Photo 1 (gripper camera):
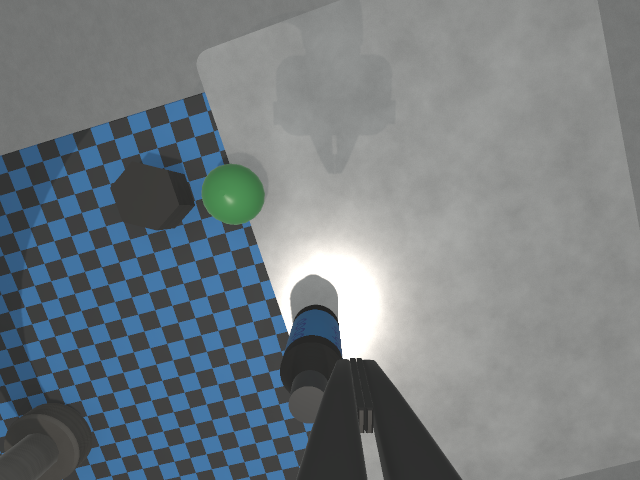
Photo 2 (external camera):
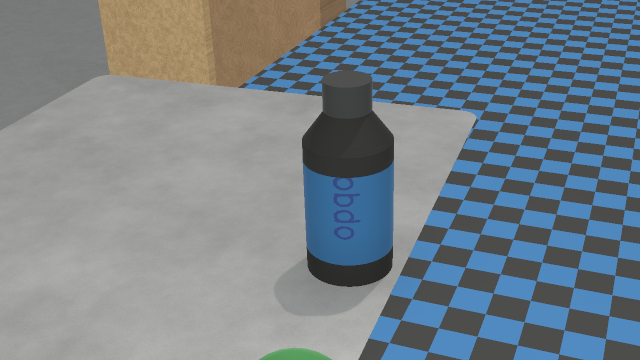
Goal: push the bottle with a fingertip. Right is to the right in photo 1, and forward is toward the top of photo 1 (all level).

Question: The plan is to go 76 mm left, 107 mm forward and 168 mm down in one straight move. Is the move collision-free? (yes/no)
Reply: yes
